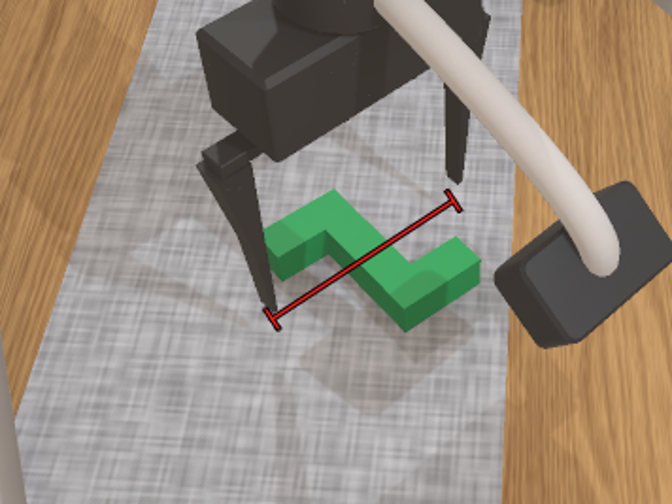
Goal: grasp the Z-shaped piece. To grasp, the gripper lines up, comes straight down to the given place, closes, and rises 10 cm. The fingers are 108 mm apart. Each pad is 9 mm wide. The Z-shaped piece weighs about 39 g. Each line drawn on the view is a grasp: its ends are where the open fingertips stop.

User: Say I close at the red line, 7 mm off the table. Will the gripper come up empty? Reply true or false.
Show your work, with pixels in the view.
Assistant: Open fingertips: [272, 319] and [453, 200]
Way in: clear.
The fingers overlap it by 11 mm from their tips.
Width at the pads: 17 mm
Once gripped, the pads press on it head-on.
Weight: about 39 g
Center of mass: [368, 258], 2 mm horizontally from the middle of where it's gripped
The pads can hold that.
Answer: false
